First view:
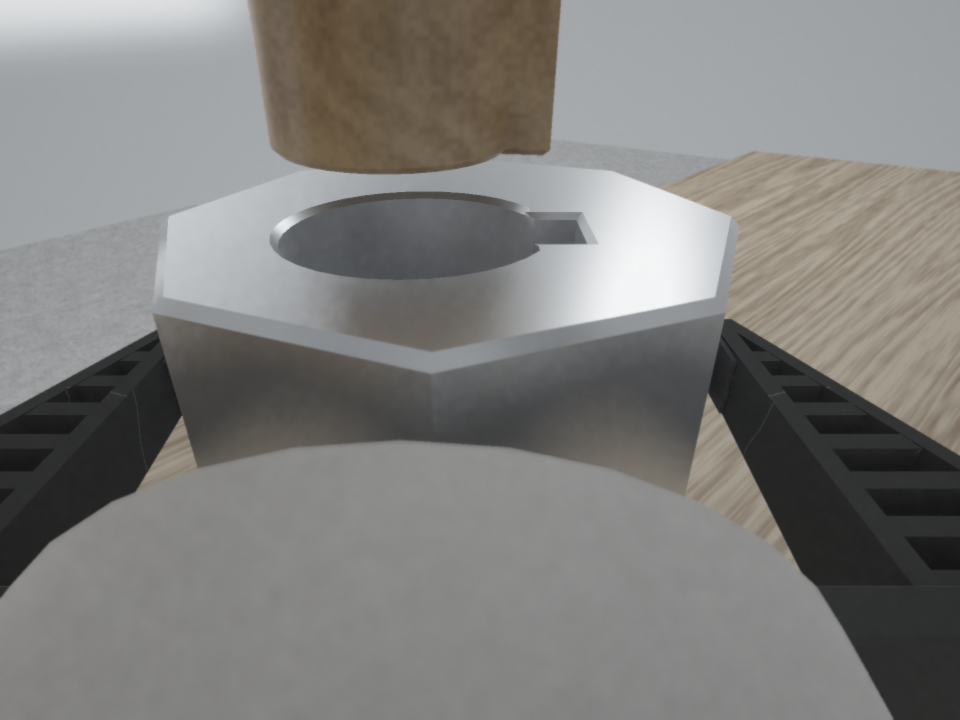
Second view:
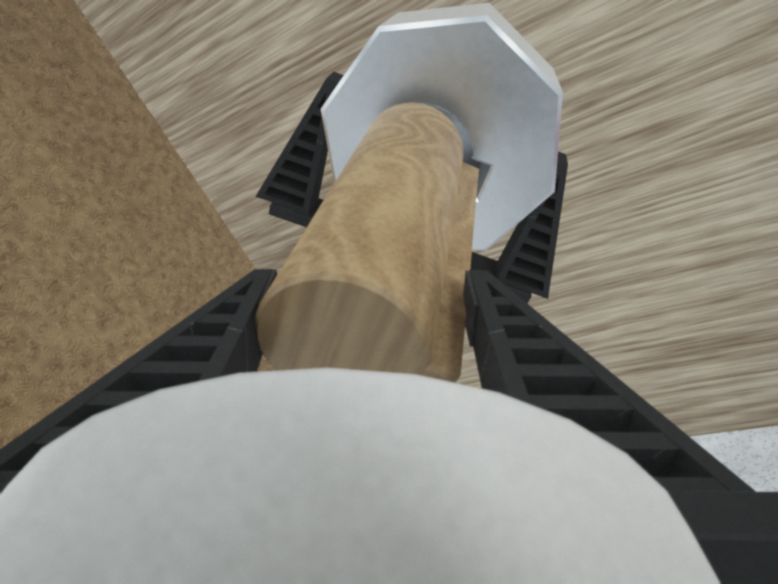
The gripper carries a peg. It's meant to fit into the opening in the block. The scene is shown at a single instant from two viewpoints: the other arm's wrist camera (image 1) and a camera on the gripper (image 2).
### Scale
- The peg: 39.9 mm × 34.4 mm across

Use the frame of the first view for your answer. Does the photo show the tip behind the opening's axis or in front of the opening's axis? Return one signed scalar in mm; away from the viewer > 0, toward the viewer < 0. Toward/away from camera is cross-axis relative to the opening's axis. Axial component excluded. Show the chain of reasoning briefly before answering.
The first view: tip at (393, 144), opening at (413, 226)
The second view: tip at (412, 153), opening at (419, 160)
Let g be the gap along the axis, d the offset away from the first view's camera, and s the offset to the right in the first view
s ≈ -2.3 mm
In the first view it looks 11.8 mm out along the axis: 0.95 g + 0.3 d = 11.8
In the second view it looks -1.4 mm out along the axis: 0.36 g - 0.92 d - 0.13 s = -1.4
Solving: g = 10.5 mm, d = 6.0 mm
=> 6.0
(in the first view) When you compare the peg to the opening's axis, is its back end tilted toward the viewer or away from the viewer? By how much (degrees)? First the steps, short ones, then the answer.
If it were straight, the peg would be seen about 80° from end-on
It's seen about 78° from end-on
Its back end leans 80 - 78 = 2° toward the viewer, so its tip points away from the viewer
=> 2 degrees toward
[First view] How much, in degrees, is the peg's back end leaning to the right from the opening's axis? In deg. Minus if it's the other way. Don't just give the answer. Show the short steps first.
Tip at (393, 144)
10 mm back along its center line: (388, 69)
If it were straight, that would be at (388, 69)
The difference has a component of 0.7 px to the right
At about 7.3 px/mm, that's 0.7 / 7.3 = 0.1 mm
Its back end leans asin(0.1 / 10) = 1° that way, so its tip points to the left
=> 1
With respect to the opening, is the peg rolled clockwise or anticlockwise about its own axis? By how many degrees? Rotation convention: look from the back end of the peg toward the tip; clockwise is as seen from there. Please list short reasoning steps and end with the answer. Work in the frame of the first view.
Across its tip, its midline runs from (265, 141) to (523, 148)
Matched to the opening, that would run from (262, 143) to (522, 146)
So it's rolled about 4° clockwise
=> 4 degrees clockwise
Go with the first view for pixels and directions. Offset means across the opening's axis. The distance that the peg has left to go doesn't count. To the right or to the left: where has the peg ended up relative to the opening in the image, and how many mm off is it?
To the left, 2.3 mm
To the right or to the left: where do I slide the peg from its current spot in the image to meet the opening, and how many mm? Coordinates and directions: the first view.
To the right, 2.3 mm
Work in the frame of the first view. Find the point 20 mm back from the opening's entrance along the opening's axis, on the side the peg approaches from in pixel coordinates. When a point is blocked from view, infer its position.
(405, 77)
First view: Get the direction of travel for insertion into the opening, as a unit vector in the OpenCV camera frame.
[0.00, 0.86, 0.50]
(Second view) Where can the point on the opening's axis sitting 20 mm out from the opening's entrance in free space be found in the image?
(412, 181)
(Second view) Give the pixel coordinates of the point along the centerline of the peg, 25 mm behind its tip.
(401, 184)
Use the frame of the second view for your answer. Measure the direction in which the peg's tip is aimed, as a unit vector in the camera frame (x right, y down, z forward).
[0.18, -0.60, 0.78]
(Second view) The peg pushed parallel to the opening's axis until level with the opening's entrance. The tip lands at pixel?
(417, 143)
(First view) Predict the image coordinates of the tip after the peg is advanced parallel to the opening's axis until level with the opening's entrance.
(397, 215)
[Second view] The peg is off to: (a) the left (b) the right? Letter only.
a
